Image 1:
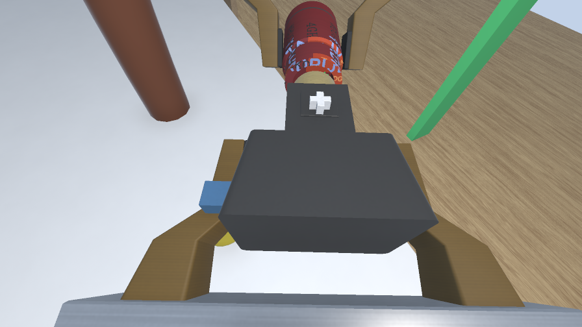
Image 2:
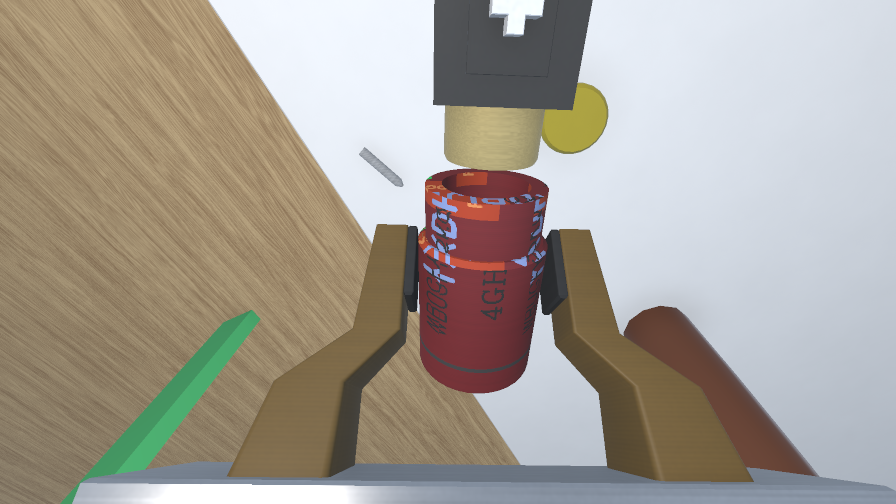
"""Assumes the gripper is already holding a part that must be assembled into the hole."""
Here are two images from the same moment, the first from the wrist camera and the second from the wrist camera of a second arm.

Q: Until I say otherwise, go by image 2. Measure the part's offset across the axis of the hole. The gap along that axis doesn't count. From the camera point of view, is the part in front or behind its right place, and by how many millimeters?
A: In front, 2 mm
